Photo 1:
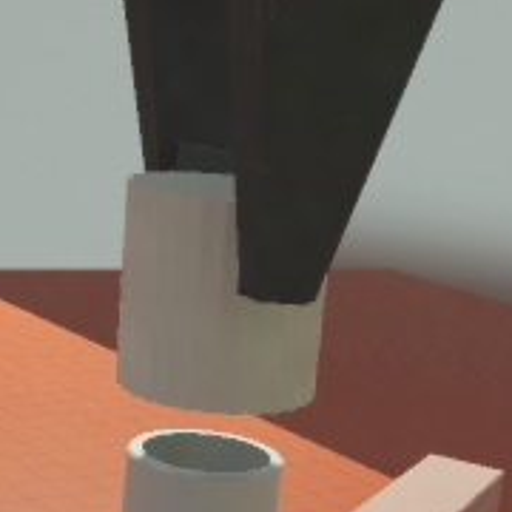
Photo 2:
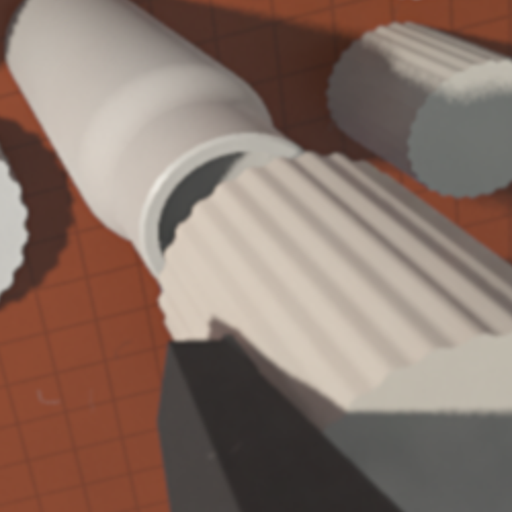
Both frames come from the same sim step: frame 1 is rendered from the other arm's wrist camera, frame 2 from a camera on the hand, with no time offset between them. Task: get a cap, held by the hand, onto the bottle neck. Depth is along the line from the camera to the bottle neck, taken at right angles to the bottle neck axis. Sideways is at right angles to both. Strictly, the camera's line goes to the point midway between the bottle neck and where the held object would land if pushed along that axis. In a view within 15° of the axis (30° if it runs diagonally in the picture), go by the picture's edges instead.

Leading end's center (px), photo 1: (215, 385)
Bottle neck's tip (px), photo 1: (206, 451)
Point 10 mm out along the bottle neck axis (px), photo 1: (213, 390)
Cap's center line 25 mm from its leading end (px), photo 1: (229, 221)
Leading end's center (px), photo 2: (288, 270)
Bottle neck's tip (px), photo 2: (235, 223)
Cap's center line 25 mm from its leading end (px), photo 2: (434, 436)
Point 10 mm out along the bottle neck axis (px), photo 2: (273, 264)
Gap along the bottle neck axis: 11.0 mm
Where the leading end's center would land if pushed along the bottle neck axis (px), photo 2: (244, 224)
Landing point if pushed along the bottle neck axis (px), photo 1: (208, 454)
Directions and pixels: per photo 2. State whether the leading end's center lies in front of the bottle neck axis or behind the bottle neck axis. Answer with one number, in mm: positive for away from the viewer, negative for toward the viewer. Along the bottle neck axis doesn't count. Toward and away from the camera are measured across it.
+1.0
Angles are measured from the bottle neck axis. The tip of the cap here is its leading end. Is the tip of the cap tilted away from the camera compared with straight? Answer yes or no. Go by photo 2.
no
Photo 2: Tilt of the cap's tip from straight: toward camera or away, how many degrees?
Toward, 2°
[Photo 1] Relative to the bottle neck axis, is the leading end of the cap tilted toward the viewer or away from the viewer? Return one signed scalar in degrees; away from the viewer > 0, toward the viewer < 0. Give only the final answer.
+1
